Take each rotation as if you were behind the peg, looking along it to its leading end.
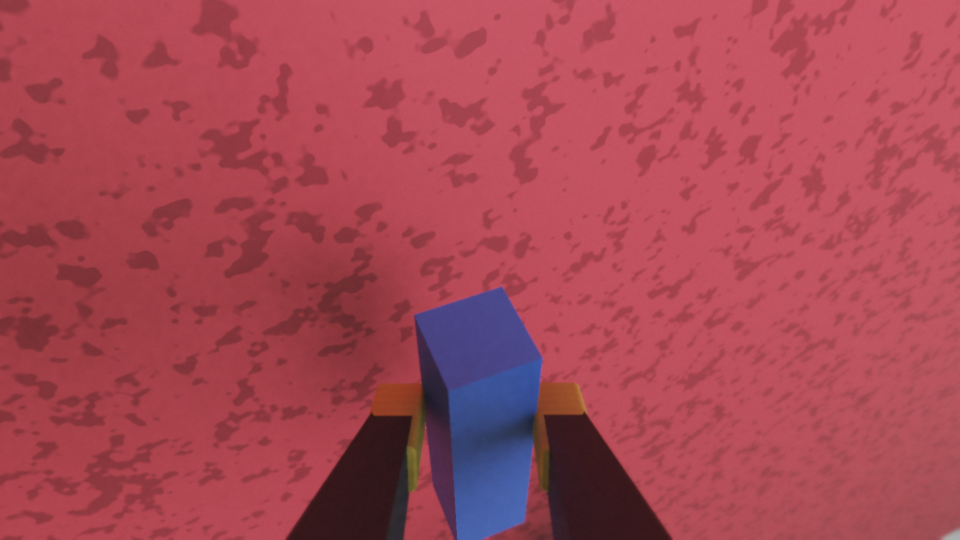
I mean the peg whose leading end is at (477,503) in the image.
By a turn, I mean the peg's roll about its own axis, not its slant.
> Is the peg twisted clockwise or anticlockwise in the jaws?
Anticlockwise
